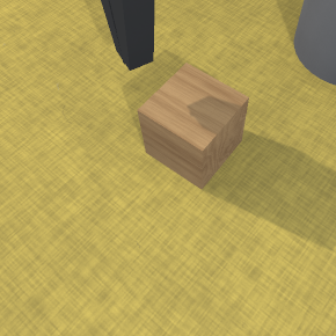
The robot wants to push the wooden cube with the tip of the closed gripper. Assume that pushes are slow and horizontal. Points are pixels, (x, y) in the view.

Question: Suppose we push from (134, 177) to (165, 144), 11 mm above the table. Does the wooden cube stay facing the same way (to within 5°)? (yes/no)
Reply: no
